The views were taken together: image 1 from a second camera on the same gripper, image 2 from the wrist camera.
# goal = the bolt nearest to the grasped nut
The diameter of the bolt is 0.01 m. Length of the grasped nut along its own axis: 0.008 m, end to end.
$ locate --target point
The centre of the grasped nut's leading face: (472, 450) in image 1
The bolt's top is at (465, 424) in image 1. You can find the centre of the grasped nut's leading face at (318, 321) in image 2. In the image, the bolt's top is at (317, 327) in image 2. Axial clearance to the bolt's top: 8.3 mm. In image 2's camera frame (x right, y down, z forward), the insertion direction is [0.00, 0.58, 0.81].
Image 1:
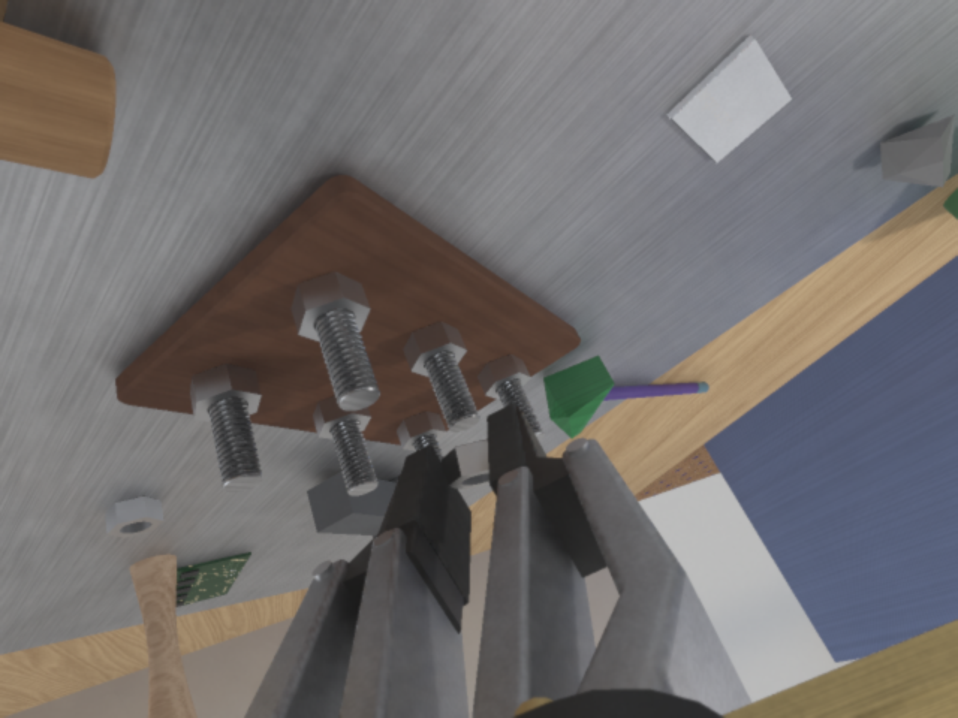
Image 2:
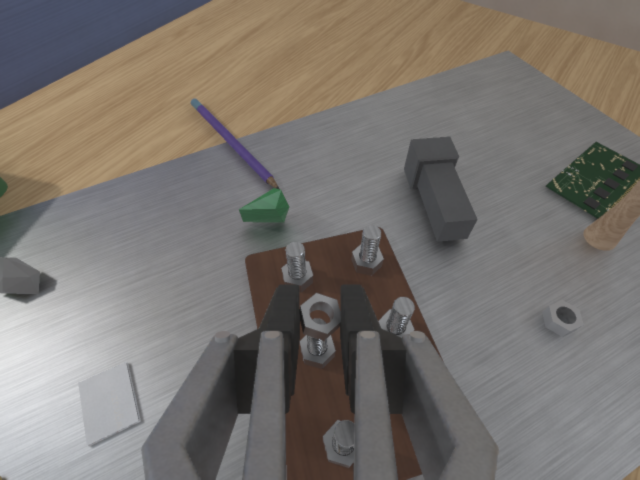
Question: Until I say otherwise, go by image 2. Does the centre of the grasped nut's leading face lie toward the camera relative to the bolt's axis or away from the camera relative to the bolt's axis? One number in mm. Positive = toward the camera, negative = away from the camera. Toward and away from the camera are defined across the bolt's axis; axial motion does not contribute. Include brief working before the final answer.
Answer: Image 2: leading end at (318, 321), bolt at (317, 327)
Image 1: leading end at (472, 450), bolt at (465, 424)
Let g be the gap along the axis, d the offset away from image 2's camera, and s the offset to the right in image 2
s ≈ 0.7 mm
In image 2 it looks 2.9 mm out along the axis: 0.38 g + 0.92 d = 2.9
In image 1 it looks 7.7 mm out along the axis: 0.93 g + 0.35 d + 0.08 s = 7.7
Solving: g = 8.3 mm, d = -0.3 mm
Answer: 0.3

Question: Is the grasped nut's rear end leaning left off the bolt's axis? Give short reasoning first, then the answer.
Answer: Leading end at (318, 321)
10 mm back along its center line: (322, 311)
If it were straight, that would be at (318, 311)
The difference has a component of 3.6 px right
At about 2.43 px/mm, that's 3.6 / 2.43 = 1.5 mm
Its rear end leans asin(1.5 / 10) = 9° that way, so its leading end points left
Answer: No

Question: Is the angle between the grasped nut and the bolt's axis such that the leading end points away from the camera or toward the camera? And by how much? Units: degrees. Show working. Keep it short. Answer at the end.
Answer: Leading end at (318, 321)
10 mm back along its center line: (322, 311)
If it were straight, that would be at (318, 311)
The difference has a component of 0.1 px toward the camera
At about 2.24 px/mm, that's 0.1 / 2.24 = 0.0 mm
Its rear end leans asin(0.0 / 10) = 0° that way
Answer: 0 degrees
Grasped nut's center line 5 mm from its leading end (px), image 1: (476, 467)
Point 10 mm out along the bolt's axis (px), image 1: (477, 455)
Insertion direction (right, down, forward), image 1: [-0.36, -0.82, 0.44]
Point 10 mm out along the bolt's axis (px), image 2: (317, 318)
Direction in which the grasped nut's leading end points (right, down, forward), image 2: [-0.15, 0.57, 0.81]
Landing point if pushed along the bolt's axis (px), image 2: (318, 328)
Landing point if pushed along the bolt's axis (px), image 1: (462, 425)
